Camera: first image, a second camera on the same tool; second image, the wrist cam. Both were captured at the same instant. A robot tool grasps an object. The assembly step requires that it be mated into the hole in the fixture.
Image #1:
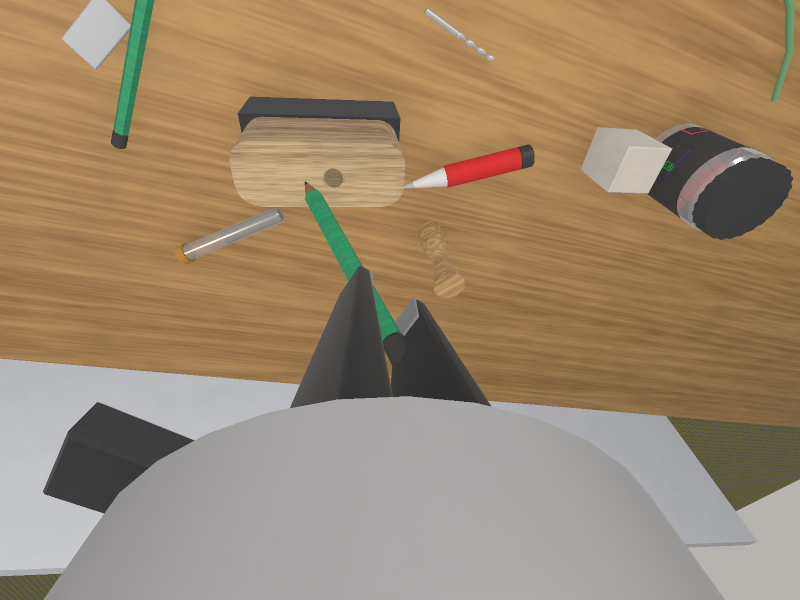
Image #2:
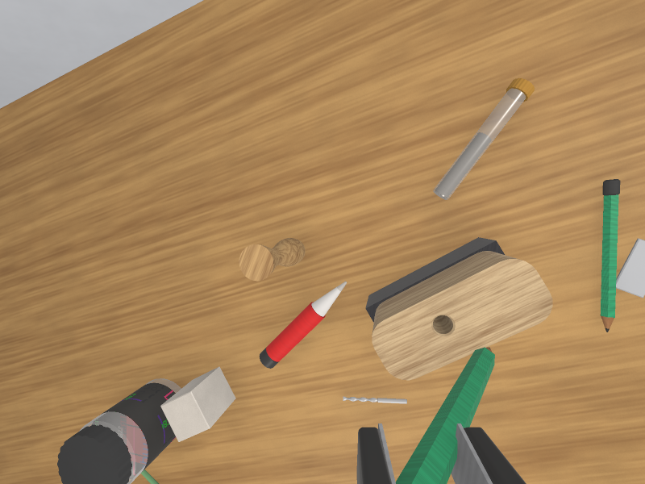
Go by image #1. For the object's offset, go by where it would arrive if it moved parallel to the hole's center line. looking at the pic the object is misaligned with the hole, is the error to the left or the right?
to the left
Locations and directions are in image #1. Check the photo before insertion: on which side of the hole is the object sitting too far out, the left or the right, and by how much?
The left, 14 mm
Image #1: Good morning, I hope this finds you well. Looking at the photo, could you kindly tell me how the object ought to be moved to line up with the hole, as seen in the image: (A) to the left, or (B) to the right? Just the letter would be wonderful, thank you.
B
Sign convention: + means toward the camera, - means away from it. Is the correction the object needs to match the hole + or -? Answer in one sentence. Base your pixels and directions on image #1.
The correction is -.
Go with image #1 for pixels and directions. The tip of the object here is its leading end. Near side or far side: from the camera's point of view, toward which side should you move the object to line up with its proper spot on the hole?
Far side
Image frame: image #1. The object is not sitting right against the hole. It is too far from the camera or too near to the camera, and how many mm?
Too near to the camera, by 7 mm.
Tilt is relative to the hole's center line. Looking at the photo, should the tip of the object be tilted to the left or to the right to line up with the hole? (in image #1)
To the right.
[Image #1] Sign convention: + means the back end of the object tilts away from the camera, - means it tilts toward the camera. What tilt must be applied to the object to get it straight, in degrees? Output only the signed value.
-10
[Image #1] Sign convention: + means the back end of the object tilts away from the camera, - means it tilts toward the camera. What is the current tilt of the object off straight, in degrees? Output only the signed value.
+10
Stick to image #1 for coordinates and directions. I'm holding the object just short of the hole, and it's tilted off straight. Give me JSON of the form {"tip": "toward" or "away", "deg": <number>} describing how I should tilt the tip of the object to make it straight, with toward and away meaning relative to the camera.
{"tip": "away", "deg": 10}
